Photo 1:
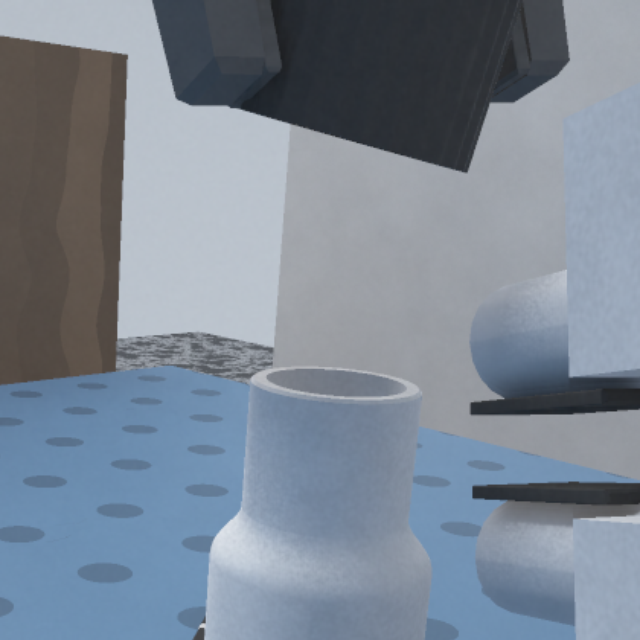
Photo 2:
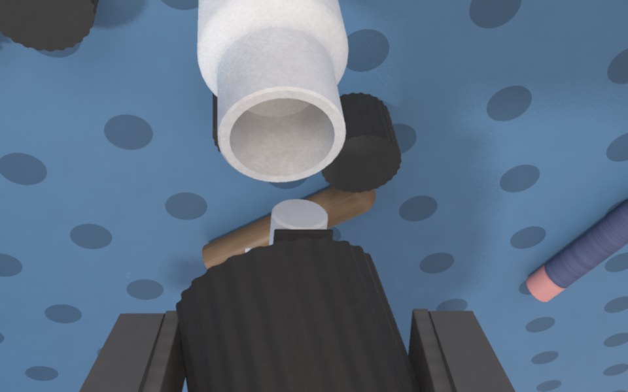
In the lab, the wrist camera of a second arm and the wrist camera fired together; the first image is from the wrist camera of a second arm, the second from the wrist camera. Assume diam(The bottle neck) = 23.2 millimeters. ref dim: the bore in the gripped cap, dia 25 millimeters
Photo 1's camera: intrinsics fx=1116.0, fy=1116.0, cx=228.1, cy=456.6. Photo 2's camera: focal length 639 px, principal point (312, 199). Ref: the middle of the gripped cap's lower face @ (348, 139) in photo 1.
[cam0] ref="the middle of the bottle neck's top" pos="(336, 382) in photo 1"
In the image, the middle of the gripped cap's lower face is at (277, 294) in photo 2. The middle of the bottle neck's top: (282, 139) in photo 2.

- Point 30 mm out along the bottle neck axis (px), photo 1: (356, 152)
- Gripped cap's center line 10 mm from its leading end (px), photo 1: (372, 57)
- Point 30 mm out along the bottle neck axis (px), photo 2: (296, 275)
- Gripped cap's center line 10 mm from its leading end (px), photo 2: (293, 356)
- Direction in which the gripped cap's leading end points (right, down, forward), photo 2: [-0.26, -0.80, 0.55]
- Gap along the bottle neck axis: 0.031 m
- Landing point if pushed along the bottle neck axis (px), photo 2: (266, 151)
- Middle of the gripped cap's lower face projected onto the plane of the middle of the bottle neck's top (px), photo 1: (327, 386)
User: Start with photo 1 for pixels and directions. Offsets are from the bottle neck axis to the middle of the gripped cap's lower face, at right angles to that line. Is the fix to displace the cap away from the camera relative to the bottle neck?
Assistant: Yes
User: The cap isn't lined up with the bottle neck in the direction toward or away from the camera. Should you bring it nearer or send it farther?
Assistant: Farther
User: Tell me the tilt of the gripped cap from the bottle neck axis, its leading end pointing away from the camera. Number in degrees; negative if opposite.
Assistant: 1
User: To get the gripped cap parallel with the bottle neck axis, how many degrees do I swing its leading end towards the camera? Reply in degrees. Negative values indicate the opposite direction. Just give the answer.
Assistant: 1
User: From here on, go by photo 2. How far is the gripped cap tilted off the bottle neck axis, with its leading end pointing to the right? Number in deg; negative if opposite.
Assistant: -9
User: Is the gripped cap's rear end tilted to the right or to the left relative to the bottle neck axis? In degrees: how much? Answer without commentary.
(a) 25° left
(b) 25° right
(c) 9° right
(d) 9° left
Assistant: c
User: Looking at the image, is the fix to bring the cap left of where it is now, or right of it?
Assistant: The fix is to bring it right.
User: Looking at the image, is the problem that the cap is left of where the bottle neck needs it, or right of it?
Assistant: It's left of it.
